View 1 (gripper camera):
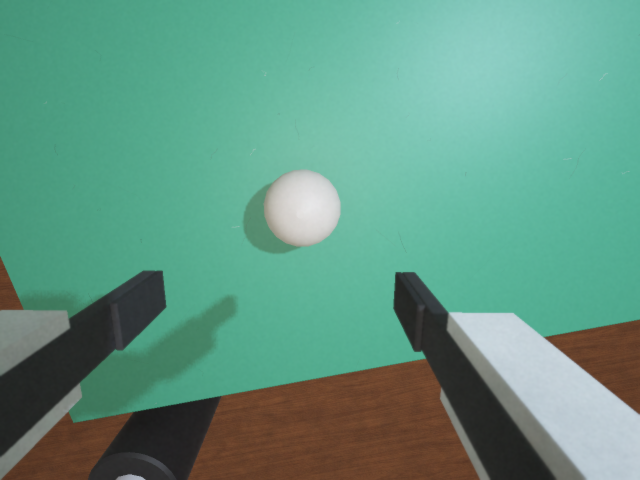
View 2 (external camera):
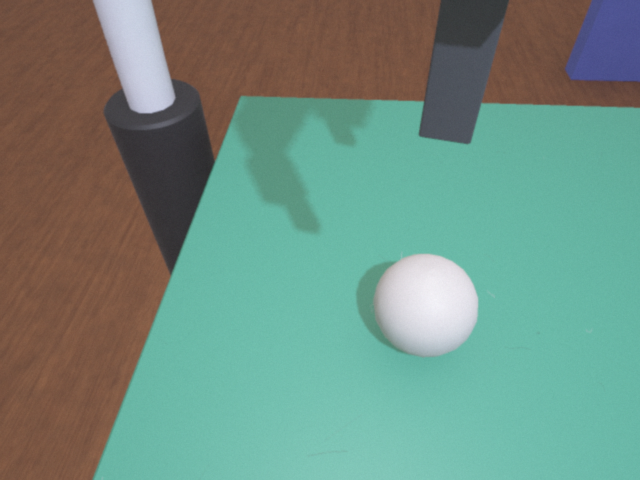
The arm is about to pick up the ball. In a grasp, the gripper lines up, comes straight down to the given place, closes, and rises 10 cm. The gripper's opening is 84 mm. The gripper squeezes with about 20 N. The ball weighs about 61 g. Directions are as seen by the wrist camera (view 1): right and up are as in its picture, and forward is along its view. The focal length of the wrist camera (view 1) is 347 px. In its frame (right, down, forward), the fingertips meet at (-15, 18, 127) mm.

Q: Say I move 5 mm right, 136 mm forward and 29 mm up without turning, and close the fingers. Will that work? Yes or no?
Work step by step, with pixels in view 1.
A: Open fingertips: (251, 225) and (362, 226)
Their height above the table: 33 mm
Way in: clear.
The fingers overlap it by 24 mm from their tips.
Width at the pads: 55 mm
Once gripped, the pads press on it about 20° from head-on.
Weight: about 61 g
Center of mass: (302, 208), 12 mm horizontally from the middle of where it's gripped
The pads can hold that.
Answer: Yes
